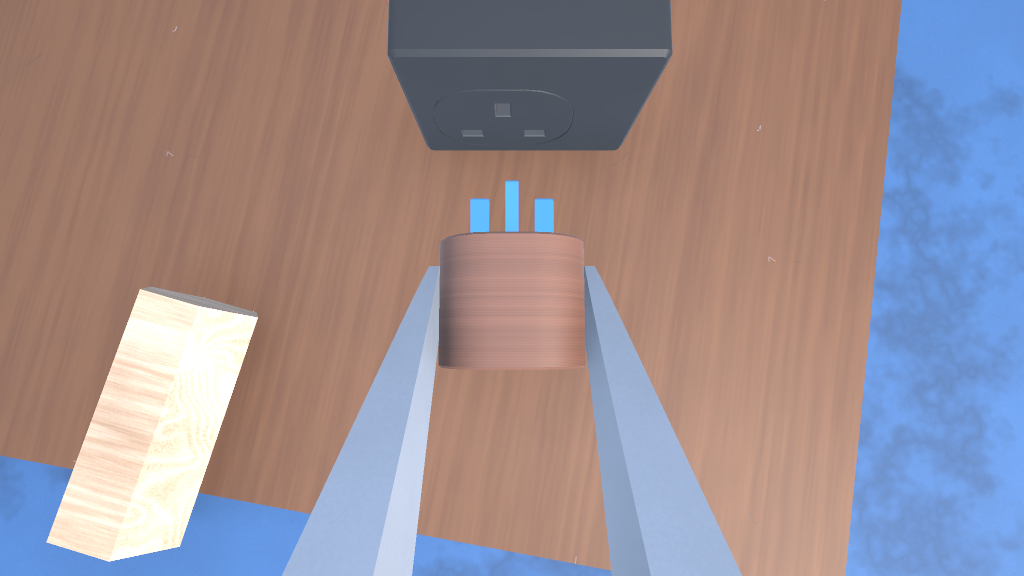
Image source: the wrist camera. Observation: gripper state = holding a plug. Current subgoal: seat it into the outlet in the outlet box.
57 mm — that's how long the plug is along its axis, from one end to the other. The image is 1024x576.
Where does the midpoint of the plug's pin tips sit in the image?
x=511, y=191

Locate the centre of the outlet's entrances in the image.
x=503, y=121

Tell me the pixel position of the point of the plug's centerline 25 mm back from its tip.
x=511, y=266

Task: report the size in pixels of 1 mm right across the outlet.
3.0

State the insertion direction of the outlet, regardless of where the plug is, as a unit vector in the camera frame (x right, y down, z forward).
[0.00, -0.99, 0.11]

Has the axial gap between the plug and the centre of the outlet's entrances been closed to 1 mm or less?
no

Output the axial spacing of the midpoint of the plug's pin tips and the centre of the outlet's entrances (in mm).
24.3

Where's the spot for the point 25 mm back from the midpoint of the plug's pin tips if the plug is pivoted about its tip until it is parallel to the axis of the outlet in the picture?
x=511, y=266

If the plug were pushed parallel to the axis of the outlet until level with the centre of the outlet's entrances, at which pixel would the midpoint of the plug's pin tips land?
x=511, y=120

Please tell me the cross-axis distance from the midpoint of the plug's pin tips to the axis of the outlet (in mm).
2.9

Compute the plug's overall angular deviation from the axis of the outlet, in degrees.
0
